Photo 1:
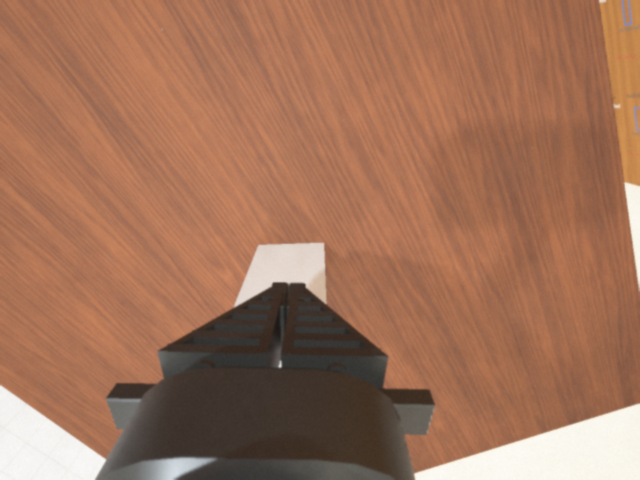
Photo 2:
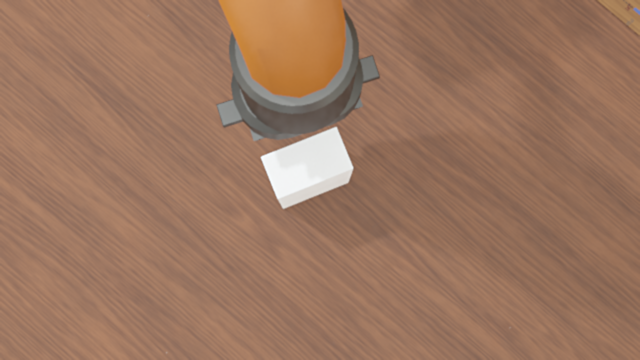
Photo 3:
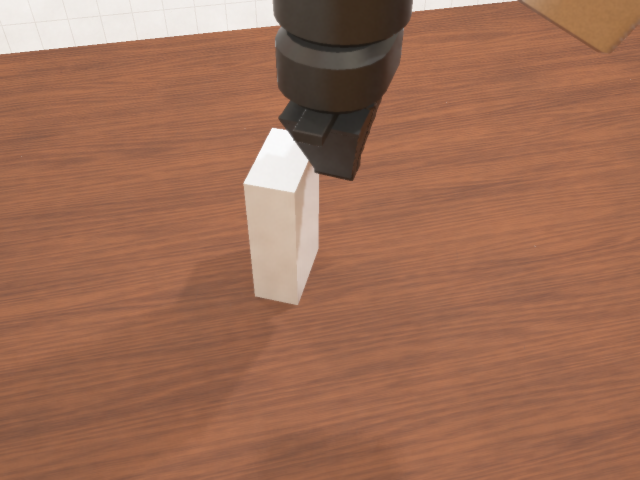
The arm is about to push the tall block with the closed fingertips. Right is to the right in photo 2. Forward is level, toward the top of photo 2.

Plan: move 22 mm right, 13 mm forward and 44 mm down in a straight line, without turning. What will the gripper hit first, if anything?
Nothing
